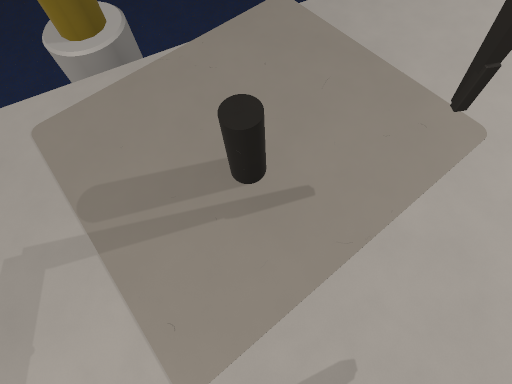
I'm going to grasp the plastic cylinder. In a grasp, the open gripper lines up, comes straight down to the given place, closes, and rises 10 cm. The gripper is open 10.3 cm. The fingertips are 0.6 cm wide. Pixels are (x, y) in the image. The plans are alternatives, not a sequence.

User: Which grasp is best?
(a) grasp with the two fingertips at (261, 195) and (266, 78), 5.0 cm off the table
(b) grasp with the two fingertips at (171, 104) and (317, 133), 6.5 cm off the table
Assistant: (b)
